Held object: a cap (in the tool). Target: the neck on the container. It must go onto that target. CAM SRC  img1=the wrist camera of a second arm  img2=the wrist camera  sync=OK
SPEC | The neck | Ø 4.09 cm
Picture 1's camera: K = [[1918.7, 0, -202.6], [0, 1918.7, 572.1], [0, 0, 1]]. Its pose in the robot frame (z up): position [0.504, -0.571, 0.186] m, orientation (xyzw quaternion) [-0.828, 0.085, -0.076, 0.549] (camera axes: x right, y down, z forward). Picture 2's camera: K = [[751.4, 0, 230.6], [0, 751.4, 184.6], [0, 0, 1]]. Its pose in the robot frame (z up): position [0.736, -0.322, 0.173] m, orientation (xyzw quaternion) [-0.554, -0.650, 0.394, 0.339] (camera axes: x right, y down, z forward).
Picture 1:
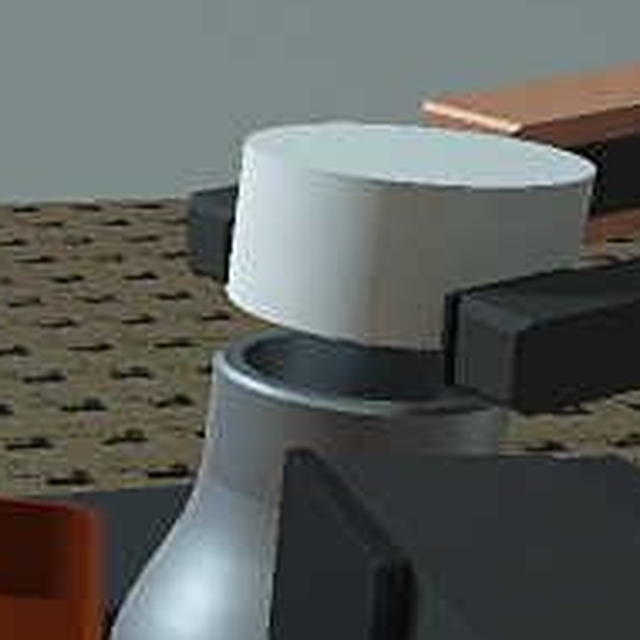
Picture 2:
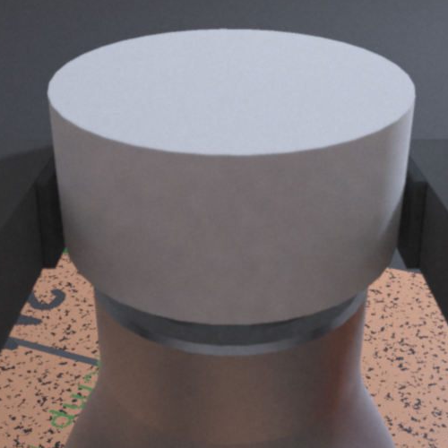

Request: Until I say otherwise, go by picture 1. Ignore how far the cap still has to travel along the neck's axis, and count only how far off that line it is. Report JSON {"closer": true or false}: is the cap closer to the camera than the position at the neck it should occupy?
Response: {"closer": false}
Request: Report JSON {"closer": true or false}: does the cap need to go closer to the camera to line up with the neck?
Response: {"closer": true}
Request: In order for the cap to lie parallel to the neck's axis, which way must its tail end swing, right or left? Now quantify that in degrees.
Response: 0°
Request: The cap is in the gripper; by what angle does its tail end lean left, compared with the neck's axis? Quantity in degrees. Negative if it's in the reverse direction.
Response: 0
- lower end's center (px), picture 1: (392, 306)
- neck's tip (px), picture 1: (363, 365)
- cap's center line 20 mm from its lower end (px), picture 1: (415, 162)
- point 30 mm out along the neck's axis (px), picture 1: (396, 150)
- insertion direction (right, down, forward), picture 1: [-0.03, 0.92, 0.39]
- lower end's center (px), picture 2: (231, 224)
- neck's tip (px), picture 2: (230, 260)
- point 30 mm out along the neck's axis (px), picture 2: (231, 67)
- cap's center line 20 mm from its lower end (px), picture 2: (231, 88)
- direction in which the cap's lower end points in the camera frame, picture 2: [0.00, 0.89, 0.46]
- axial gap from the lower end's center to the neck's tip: 8 mm
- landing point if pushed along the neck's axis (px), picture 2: (230, 274)
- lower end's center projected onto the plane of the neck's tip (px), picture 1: (383, 363)
